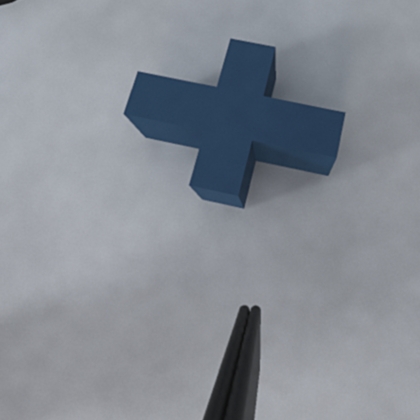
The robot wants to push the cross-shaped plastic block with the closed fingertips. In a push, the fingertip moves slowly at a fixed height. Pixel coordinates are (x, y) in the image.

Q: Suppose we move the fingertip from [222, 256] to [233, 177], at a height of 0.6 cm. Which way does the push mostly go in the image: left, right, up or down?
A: up

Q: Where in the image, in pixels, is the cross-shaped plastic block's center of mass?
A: [237, 126]

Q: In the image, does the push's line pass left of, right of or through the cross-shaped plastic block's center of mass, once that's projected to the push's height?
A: Through it

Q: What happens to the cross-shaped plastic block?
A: It slides along with almost no turn.
